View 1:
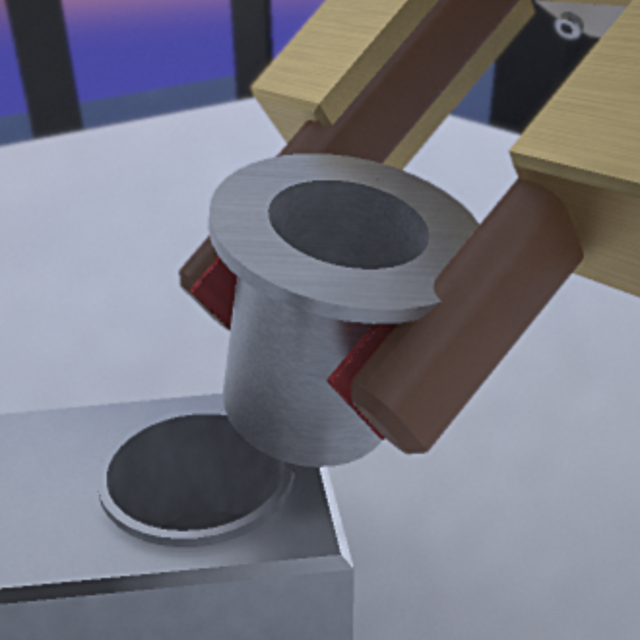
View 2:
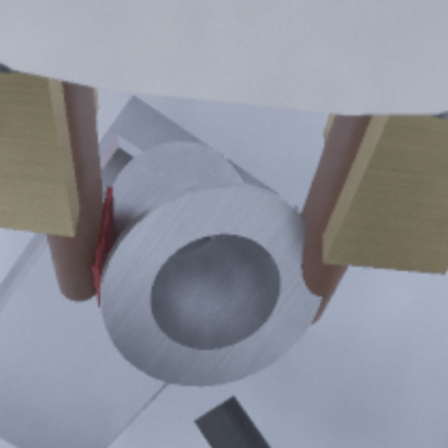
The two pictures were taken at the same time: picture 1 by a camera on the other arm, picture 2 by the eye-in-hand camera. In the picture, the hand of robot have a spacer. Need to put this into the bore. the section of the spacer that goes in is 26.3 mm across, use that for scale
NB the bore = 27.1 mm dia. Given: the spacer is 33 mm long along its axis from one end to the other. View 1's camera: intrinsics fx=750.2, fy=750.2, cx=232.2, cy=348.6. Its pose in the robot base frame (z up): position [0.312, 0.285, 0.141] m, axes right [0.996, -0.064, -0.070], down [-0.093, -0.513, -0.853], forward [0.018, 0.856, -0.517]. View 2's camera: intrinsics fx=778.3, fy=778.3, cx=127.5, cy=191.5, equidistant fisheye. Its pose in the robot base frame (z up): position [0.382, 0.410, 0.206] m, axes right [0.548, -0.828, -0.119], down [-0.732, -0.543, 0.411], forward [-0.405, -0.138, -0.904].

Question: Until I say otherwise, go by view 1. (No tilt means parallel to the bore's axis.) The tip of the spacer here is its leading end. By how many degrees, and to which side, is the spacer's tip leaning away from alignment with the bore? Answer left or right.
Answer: 9 degrees, left
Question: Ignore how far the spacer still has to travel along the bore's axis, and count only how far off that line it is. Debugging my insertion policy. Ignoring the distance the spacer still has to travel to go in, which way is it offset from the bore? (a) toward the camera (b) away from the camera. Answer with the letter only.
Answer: b
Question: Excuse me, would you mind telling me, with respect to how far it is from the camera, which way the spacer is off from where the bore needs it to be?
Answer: Too far from the camera
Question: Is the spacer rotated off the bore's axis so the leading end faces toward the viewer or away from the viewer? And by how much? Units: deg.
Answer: away, 11°
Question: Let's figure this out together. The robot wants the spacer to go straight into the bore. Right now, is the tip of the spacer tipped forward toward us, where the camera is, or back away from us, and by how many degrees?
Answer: Back away from us, 11 degrees.
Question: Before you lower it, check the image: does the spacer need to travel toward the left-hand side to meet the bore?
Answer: Yes
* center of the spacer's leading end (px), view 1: x=306, y=400
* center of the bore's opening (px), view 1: x=195, y=466
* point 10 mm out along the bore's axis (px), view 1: x=188, y=413
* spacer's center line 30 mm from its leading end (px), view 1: x=344, y=239
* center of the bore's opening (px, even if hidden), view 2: x=153, y=274
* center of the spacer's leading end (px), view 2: x=176, y=206
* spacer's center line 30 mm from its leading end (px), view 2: x=212, y=285
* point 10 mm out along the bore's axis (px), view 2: x=148, y=300
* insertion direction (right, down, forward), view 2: [0.12, -0.41, 0.90]
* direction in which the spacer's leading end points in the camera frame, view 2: [-0.13, -0.39, 0.91]
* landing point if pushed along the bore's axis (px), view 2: x=178, y=194
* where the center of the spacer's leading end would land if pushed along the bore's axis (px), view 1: x=307, y=429
